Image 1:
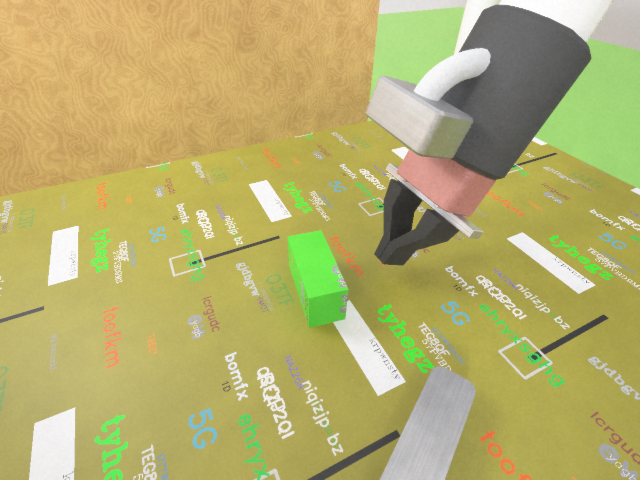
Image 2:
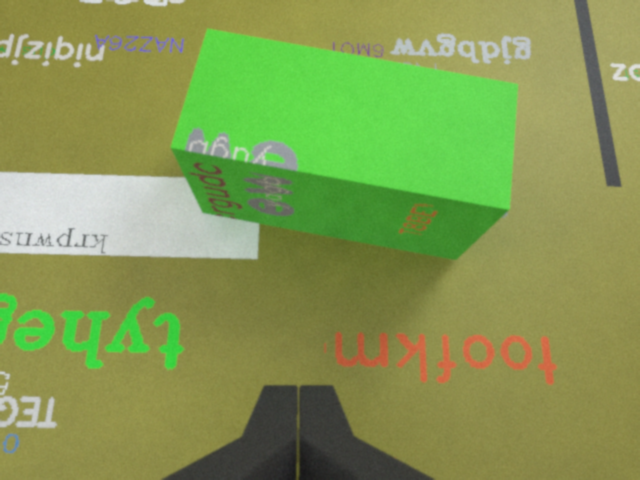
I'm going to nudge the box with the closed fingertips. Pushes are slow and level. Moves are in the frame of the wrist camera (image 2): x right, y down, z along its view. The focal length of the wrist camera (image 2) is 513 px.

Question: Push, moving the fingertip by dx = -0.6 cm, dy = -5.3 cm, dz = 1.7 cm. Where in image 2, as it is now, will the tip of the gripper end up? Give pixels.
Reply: (270, 161)

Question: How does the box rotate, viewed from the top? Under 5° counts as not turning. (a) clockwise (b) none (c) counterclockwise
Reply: a

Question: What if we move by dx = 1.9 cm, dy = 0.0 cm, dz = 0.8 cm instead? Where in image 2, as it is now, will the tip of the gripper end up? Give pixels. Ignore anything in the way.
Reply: (398, 429)

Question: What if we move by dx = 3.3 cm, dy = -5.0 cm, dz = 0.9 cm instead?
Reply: (467, 172)
